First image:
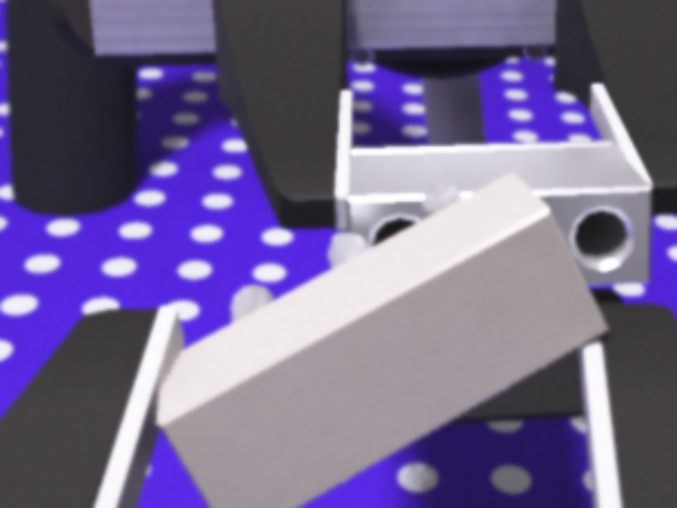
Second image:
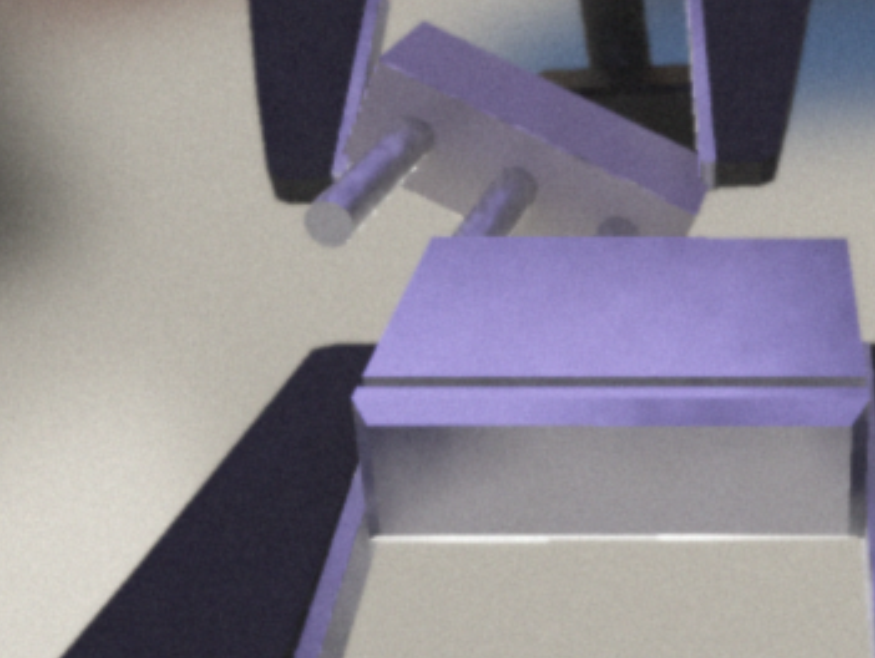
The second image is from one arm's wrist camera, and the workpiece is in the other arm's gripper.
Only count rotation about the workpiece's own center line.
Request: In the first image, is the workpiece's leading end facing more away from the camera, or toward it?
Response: Away
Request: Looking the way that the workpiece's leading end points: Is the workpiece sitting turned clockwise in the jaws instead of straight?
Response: No
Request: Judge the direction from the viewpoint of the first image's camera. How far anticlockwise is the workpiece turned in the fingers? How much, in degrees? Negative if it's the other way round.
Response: 25
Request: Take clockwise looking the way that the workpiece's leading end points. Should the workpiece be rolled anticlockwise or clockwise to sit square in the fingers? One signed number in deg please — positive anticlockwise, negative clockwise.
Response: -25
